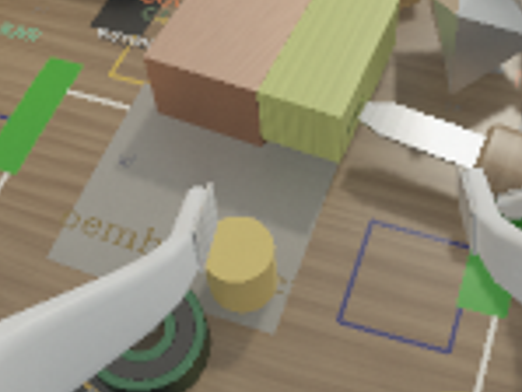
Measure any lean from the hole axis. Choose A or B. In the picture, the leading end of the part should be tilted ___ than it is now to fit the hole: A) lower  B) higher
A
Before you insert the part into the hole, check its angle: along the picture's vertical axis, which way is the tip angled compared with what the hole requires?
Up
